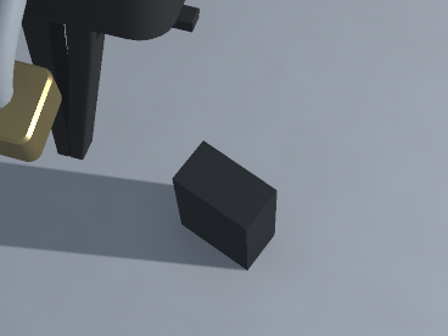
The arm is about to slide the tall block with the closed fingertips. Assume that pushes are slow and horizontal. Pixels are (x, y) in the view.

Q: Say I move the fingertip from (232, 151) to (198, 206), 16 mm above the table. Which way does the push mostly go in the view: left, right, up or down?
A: down

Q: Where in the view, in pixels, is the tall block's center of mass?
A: (226, 208)

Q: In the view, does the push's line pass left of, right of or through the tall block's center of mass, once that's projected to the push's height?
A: Left of it

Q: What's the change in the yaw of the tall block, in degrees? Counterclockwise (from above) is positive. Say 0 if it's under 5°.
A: 36
